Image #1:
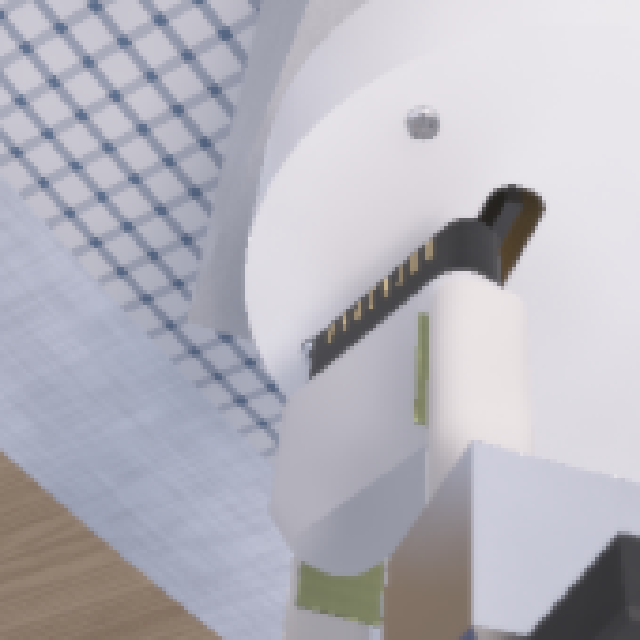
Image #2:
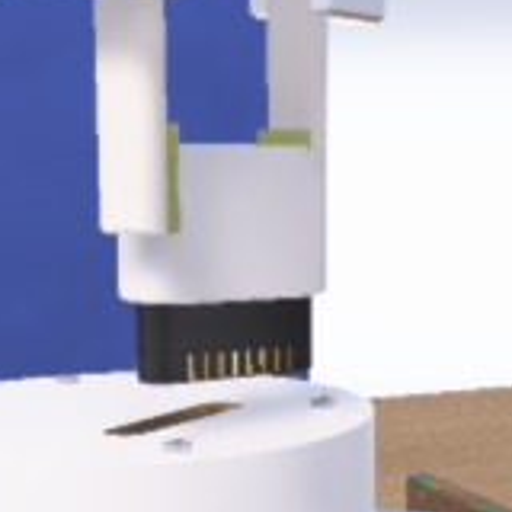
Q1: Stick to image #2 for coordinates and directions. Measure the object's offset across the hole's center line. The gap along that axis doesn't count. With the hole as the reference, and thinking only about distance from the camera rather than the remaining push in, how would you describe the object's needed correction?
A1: Further from the camera
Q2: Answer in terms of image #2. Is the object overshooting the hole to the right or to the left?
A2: right
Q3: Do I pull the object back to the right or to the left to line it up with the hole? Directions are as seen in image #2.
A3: left
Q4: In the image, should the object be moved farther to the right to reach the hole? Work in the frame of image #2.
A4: No
